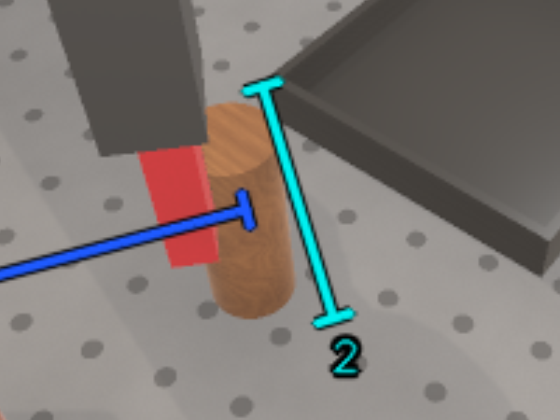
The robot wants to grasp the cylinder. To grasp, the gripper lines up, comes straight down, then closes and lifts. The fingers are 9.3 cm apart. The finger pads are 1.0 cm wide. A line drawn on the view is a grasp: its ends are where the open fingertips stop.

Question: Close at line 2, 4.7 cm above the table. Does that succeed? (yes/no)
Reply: no
